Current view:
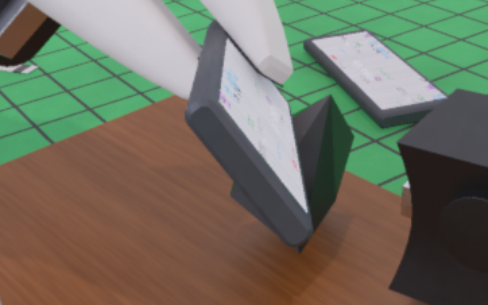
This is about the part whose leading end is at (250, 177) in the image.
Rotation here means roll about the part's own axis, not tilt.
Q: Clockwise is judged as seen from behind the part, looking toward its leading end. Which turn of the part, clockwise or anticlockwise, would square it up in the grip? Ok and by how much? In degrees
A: Clockwise, 8.8°
